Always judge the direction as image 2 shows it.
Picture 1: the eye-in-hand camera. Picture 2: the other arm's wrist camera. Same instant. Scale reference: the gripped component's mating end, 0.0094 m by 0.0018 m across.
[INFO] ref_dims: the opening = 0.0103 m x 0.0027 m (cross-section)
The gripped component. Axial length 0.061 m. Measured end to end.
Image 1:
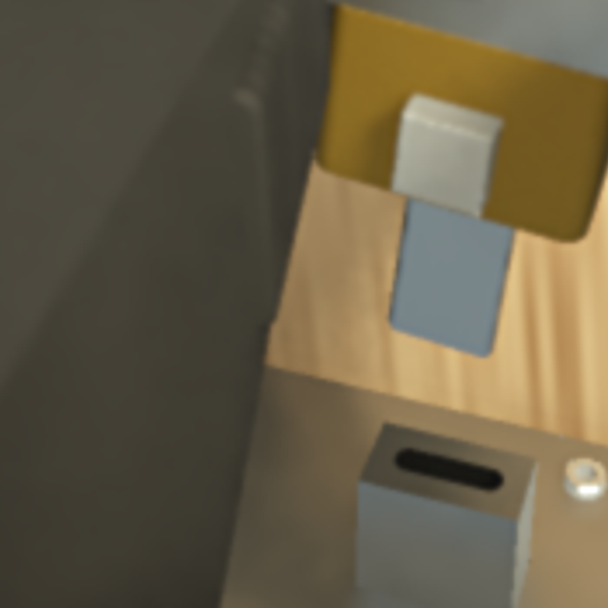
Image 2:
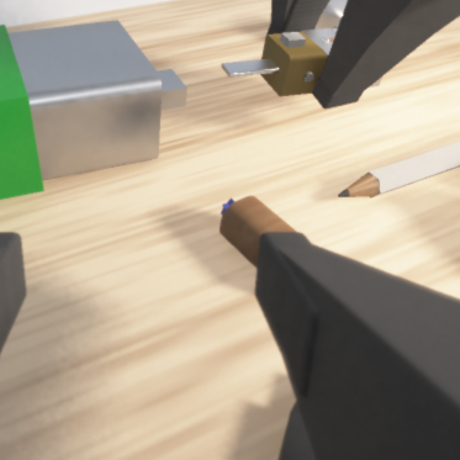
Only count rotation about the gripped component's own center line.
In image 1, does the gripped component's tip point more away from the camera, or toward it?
Away
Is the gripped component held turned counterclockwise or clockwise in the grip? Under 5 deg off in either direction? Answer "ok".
Counterclockwise
